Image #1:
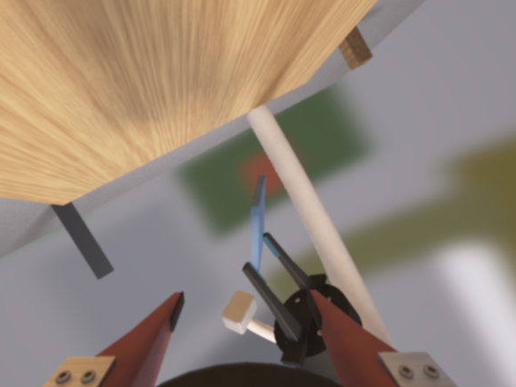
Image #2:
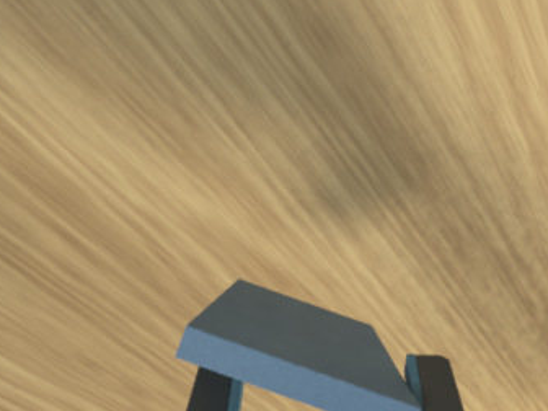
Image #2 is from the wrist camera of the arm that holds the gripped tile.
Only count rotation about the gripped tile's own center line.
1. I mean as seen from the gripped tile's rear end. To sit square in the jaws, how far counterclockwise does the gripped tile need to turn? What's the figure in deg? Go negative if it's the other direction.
17
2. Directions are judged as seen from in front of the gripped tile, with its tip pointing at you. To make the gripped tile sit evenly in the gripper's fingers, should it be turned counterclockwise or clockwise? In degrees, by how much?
Clockwise, 17°
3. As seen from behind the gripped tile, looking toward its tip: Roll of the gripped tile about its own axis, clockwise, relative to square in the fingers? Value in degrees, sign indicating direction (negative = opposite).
17
